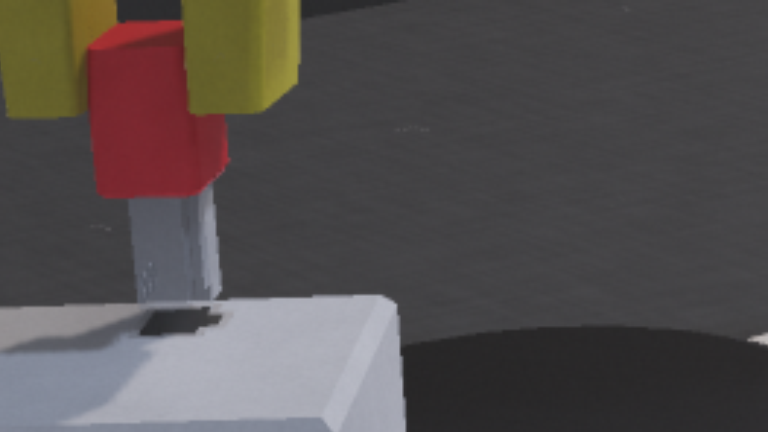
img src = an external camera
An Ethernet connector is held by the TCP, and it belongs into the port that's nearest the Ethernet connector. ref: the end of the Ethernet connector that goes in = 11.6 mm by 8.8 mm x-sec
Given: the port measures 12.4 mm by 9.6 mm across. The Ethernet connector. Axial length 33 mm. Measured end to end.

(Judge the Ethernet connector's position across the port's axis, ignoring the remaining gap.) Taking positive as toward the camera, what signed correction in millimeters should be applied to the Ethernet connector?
+2.3 mm
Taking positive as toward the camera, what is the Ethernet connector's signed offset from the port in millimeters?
-2.3 mm
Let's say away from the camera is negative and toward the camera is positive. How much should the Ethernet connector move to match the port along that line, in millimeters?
+2.3 mm
